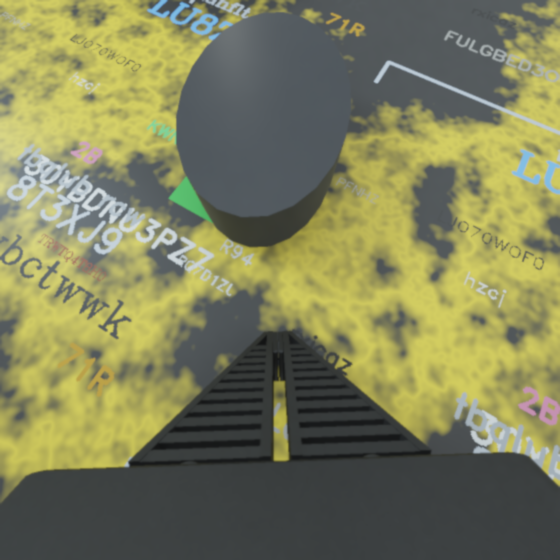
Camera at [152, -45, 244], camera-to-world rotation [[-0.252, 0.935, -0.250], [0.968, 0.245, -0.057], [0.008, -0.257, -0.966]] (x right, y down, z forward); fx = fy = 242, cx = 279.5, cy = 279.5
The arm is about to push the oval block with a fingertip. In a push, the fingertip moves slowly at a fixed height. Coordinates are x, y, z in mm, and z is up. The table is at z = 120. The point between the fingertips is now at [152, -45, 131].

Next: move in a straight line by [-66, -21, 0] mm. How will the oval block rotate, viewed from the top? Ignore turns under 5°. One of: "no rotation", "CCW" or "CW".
no rotation
